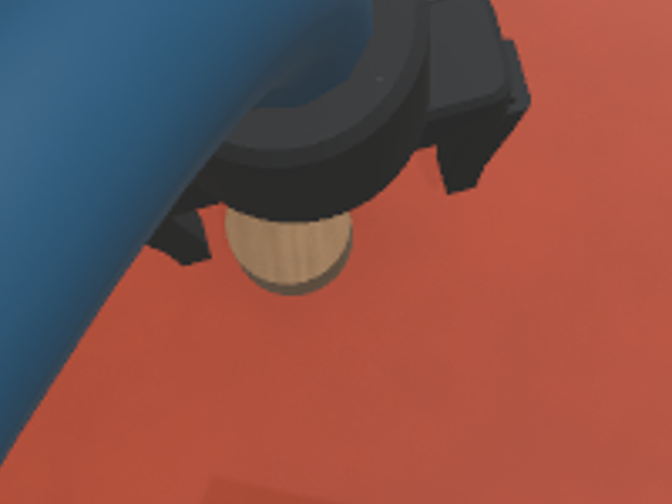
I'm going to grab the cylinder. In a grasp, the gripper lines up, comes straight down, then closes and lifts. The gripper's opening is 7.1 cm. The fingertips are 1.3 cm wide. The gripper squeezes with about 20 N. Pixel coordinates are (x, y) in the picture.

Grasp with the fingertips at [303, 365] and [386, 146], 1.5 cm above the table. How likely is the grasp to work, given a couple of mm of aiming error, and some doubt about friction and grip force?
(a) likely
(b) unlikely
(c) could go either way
b
